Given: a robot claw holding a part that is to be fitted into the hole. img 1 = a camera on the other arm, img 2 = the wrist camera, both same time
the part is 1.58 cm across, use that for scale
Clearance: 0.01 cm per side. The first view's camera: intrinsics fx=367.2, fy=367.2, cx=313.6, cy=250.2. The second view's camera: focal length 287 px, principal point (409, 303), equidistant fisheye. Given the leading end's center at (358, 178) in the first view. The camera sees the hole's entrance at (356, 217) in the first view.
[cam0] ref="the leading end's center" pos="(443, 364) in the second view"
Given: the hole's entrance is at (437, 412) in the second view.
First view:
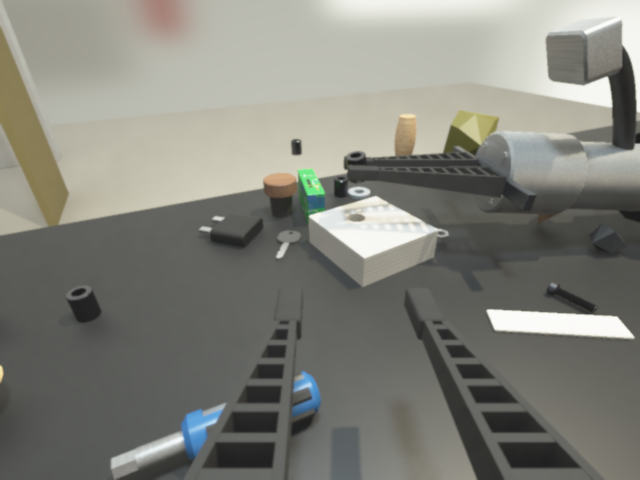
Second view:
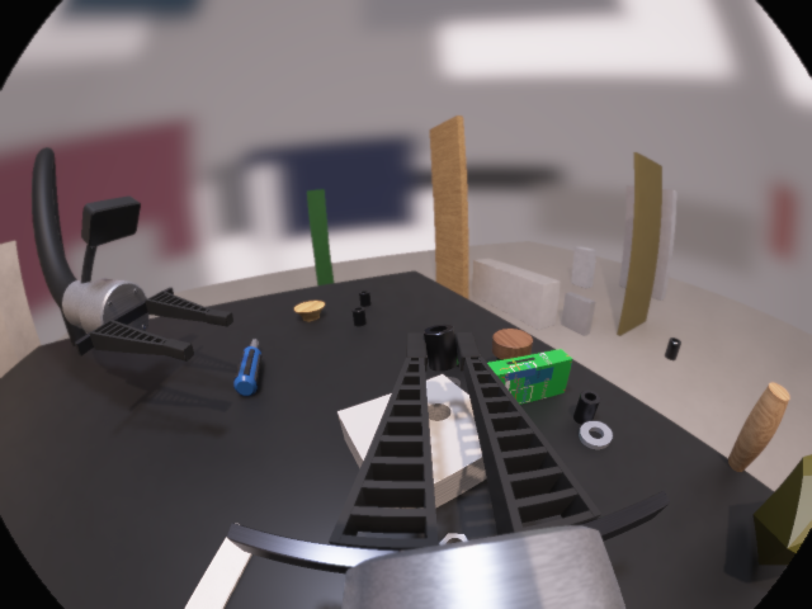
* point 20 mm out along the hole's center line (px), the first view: (357, 196)
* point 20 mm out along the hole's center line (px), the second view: (437, 385)
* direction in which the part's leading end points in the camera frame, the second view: [0.17, 0.97, 0.19]
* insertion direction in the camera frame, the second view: [0.05, 0.94, 0.35]
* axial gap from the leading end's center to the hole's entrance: 35 mm
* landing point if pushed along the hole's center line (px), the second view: (443, 412)
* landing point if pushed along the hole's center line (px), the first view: (356, 216)
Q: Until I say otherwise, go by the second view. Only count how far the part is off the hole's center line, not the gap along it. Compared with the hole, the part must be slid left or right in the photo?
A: Left
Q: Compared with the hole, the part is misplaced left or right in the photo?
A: Right
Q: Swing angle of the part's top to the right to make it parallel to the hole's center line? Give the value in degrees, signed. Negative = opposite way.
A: 8
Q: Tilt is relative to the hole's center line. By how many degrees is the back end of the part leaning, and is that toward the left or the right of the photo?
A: 8°, toward the left.
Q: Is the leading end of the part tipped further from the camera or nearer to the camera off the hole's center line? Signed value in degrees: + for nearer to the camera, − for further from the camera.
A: 8
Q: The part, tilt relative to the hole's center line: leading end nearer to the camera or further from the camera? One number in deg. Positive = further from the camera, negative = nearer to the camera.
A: -8
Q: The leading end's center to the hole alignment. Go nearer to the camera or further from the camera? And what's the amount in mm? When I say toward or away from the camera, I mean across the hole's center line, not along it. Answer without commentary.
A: 0 mm
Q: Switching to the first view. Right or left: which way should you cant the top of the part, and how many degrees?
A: Right, 8 degrees
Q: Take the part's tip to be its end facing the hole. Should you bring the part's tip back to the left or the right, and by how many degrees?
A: The left, 8°
